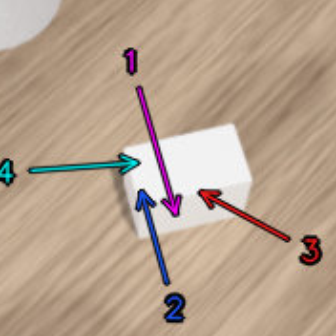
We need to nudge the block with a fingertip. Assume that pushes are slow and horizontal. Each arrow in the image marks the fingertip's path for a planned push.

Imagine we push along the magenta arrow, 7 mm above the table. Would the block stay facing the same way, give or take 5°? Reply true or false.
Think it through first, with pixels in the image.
The push goes from (139, 88) to (175, 213).
In the image, it goes mostly down.
The center of mass is at (185, 182). Projected to the push's height, it's at (183, 193).
The push's line passes left of the center of mass.
Pushing down, left of the center of mass, turns it counterclockwise.
Answer: false
